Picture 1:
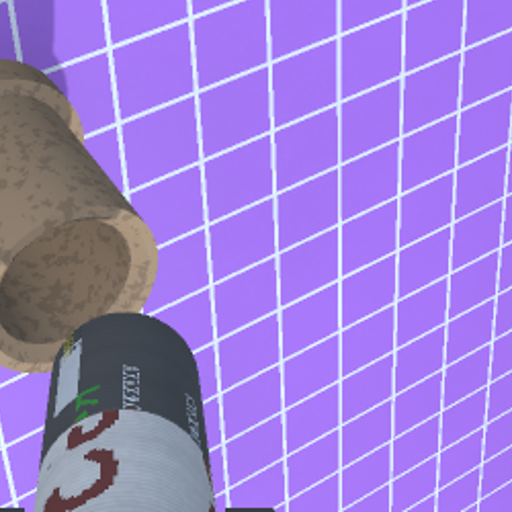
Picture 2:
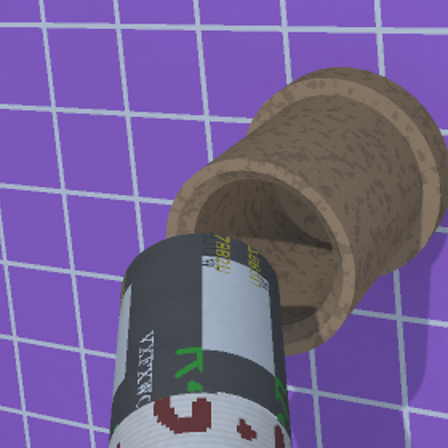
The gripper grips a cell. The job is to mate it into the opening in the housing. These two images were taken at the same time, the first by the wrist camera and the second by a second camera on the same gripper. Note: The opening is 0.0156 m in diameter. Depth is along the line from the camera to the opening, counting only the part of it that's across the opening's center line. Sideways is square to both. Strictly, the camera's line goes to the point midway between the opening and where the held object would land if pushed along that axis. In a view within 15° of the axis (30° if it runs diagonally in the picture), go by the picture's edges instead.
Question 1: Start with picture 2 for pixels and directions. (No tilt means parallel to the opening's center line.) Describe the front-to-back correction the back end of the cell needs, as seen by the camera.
Leaning away from the camera
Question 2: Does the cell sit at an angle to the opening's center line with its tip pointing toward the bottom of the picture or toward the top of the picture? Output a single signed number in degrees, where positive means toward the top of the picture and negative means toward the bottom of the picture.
32
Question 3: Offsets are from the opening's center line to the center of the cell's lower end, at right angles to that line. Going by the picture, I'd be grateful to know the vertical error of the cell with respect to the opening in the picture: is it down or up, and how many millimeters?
Up, 1.6 mm
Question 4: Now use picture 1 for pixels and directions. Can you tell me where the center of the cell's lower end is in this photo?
(124, 380)
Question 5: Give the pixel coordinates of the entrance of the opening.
(70, 291)
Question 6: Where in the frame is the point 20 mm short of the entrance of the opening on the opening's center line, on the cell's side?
(164, 435)
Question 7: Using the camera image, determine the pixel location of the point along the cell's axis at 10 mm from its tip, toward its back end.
(124, 440)
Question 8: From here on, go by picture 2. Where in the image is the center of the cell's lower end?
(200, 288)
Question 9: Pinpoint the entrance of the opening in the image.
(256, 258)
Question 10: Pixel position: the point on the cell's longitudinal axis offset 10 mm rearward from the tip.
(200, 378)
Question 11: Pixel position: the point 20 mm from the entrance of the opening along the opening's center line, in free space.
(158, 354)
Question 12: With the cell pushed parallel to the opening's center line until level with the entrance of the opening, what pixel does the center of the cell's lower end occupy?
(252, 239)
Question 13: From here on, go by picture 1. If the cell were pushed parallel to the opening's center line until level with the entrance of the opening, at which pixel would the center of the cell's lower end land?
(75, 303)
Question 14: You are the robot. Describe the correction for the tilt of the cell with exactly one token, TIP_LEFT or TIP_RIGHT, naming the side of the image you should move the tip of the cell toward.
TIP_LEFT
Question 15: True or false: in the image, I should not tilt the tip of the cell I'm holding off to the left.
False
